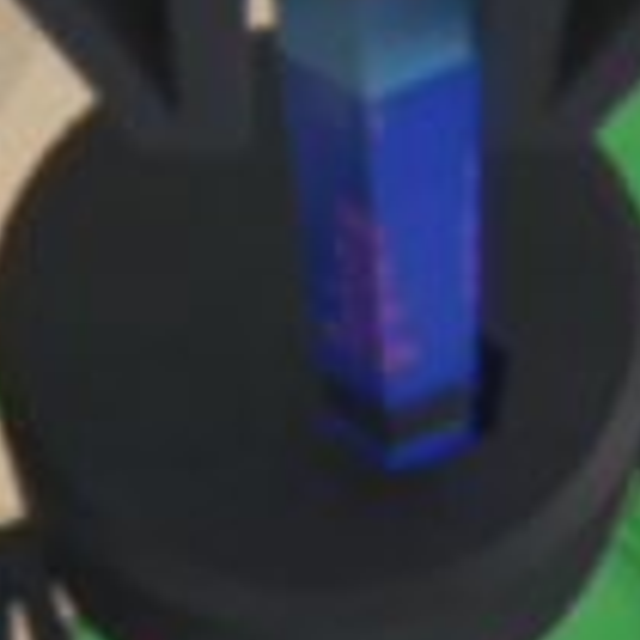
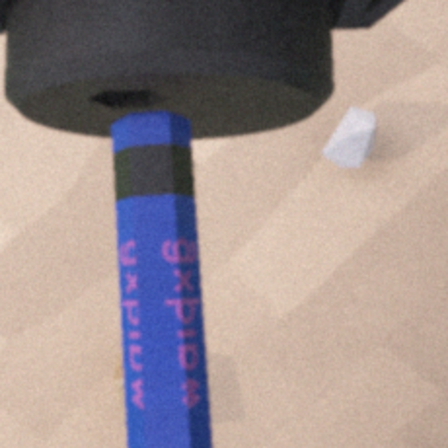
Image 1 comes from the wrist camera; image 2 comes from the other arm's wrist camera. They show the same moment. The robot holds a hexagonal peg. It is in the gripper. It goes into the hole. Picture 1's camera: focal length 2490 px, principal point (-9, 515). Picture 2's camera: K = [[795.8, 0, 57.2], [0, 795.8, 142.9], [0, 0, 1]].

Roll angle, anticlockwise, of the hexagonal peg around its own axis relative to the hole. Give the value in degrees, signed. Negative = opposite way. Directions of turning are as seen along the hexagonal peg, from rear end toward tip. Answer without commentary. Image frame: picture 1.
4
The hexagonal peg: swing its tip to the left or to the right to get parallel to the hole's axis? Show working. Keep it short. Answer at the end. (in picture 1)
Tip at (400, 398)
30 mm back along its center line: (385, 136)
If it were straight, that would be at (423, 123)
The difference has a component of 36.4 px to the left
At about 22.8 px/mm, that's 36.4 / 22.8 = 1.6 mm
Its rear end leans asin(1.6 / 30) = 3° that way, so its tip points to the right
Final answer: Left
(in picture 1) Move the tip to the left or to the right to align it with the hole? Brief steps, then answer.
Tip at (400, 398), hole at (429, 380)
Gap along the axis ≈ 2.7 mm
Pushed straight in, it lands at (398, 417)
Its miss has a component of 27.3 px to the left
Scale that way ≈ 17.91 px/mm
Offset = 27.3 / 17.91 = 1.5 mm
Final answer: Right
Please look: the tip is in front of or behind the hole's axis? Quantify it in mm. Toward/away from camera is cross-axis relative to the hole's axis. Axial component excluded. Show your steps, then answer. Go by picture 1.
Picture 1: tip at (400, 398), hole at (429, 380)
Picture 2: tip at (150, 118), hole at (129, 99)
Let g be the gap along the axis, d the offset away from picture 1's camera, and s the offset to the right in picture 1
s ≈ -1.5 mm
In picture 1 it looks -1.1 mm out along the axis: 0.41 g + 0.91 d + 0.01 s = -1.1
In picture 2 it looks 2.2 mm out along the axis: 0.97 g + 0.22 d - 0.1 s = 2.2
Solving: g = 2.7 mm, d = -2.4 mm
Final answer: 2.4 mm in front
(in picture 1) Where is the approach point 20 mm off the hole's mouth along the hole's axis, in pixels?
(447, 212)
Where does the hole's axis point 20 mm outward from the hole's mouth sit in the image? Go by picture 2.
(127, 275)
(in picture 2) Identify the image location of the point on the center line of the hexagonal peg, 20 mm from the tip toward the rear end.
(161, 300)
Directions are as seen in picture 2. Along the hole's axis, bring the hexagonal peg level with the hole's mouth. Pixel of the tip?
(150, 95)
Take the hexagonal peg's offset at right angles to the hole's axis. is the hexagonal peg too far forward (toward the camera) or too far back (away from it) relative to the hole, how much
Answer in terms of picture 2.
too far forward, 1.6 mm
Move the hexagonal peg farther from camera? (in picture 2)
Yes
